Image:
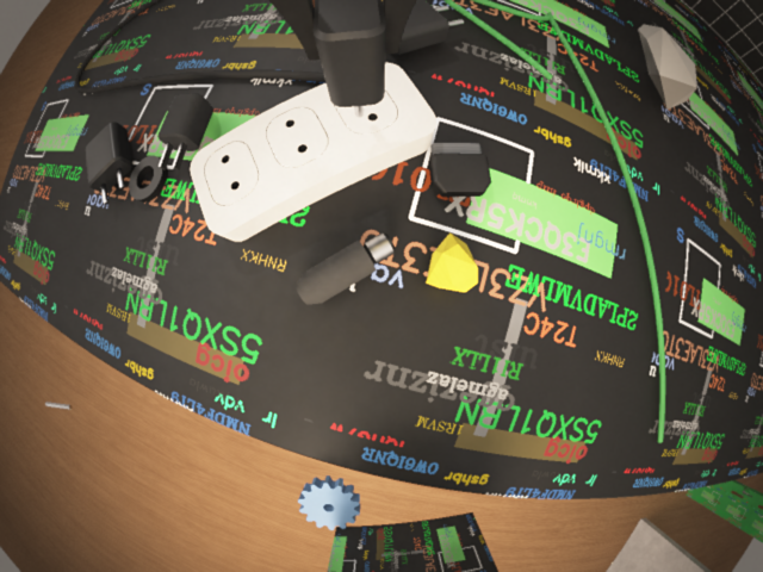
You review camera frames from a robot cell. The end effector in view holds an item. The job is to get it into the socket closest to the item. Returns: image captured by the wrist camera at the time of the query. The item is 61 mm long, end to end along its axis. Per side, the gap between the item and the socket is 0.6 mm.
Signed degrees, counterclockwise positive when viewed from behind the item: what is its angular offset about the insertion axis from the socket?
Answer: -22
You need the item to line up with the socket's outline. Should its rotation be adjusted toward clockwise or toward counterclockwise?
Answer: It should be adjusted toward counterclockwise.
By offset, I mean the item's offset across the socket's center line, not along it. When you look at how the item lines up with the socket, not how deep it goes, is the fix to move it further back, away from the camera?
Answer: Yes
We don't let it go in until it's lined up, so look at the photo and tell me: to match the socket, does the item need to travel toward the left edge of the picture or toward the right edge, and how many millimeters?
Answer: Toward the right edge, 3.0 mm
